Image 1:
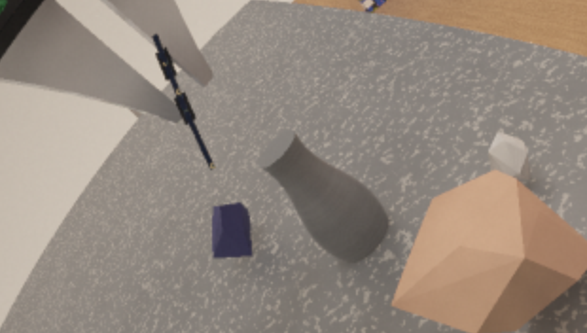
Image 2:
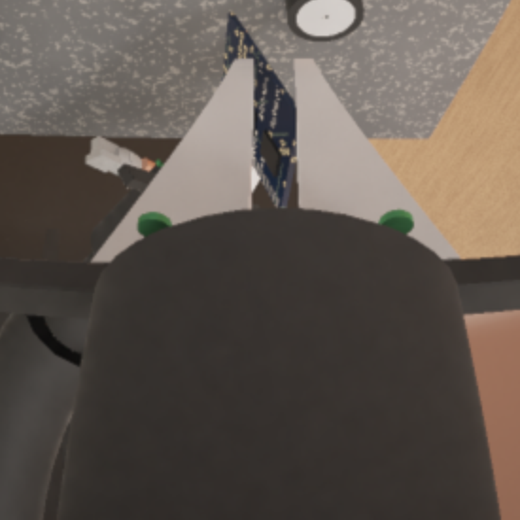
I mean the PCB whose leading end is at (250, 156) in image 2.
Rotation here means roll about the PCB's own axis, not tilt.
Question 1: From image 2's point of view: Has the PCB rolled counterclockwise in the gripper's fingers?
yes

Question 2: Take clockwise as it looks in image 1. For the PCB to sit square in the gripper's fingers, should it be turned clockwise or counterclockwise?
counterclockwise
